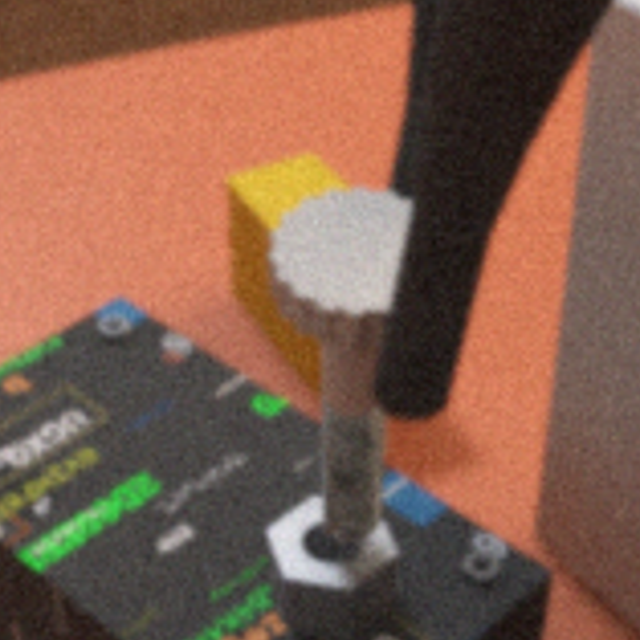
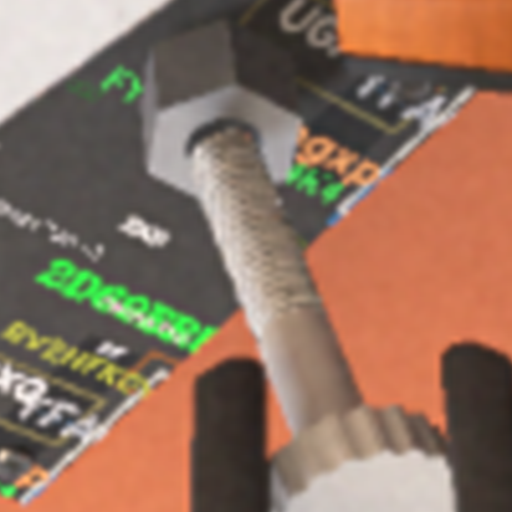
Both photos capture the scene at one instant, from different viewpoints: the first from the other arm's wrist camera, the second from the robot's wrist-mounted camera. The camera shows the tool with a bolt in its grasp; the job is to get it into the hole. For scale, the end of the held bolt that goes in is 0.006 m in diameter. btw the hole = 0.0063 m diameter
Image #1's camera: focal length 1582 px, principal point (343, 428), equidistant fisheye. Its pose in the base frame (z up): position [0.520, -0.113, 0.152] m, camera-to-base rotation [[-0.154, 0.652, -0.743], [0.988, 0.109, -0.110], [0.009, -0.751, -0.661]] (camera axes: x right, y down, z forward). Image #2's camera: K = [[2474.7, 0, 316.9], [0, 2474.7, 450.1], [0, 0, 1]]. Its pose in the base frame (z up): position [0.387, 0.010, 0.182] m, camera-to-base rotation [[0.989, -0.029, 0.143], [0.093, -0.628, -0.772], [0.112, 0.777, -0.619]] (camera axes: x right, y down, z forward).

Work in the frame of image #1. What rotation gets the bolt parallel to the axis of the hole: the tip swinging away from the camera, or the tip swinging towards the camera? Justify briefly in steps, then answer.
If it were straight, the bolt would be seen about 45° from end-on
It's seen about 35° from end-on
Its rear end leans 45 - 35 = 10° towards the camera, so its tip points away from the camera
Answer: towards
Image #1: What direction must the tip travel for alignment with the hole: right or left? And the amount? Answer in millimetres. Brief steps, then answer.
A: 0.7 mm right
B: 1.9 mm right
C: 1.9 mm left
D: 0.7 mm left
Tip at (351, 518), hole at (331, 541)
Gap along the axis ≈ 3.2 mm
Pushed straight in, it lands at (350, 540)
Its miss has a component of 18.9 px right
Scale that way ≈ 9.92 px/mm
Offset = 18.9 / 9.92 = 1.9 mm
Answer: C
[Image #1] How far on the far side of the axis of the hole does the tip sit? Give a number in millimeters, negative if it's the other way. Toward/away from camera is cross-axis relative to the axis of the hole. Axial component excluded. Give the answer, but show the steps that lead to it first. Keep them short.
Image #1: tip at (351, 518), hole at (331, 541)
Image #2: tip at (223, 157), hole at (224, 146)
Let g be the gap along the axis, d the offset away from image #1's camera, and s the offset to the right in image #1
s ≈ 1.9 mm
In image #1 it looks 2.3 mm out along the axis: 0.7 g + 0.71 d - 0.01 s = 2.3
In image #2 it looks -0.1 mm across the axis (right is positive): -1.0 d + 0.01 s = -0.1
Solving: g = 3.2 mm, d = 0.1 mm
Answer: 0.1
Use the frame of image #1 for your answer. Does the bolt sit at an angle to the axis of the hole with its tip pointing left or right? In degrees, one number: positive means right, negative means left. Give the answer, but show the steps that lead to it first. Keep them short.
Tip at (351, 518)
30 mm back along its center line: (356, 315)
If it were straight, that would be at (355, 272)
The difference has a component of 1.4 px right
At about 11.66 px/mm, that's 1.4 / 11.66 = 0.1 mm
Its rear end leans asin(0.1 / 30) = 0° that way
Answer: 0
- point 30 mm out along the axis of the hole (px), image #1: (333, 302)
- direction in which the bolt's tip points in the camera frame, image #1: [-0.01, 0.62, 0.79]
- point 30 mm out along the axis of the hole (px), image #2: (260, 432)
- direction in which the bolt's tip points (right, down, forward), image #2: [-0.29, -0.74, 0.61]
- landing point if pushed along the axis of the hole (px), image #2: (220, 129)
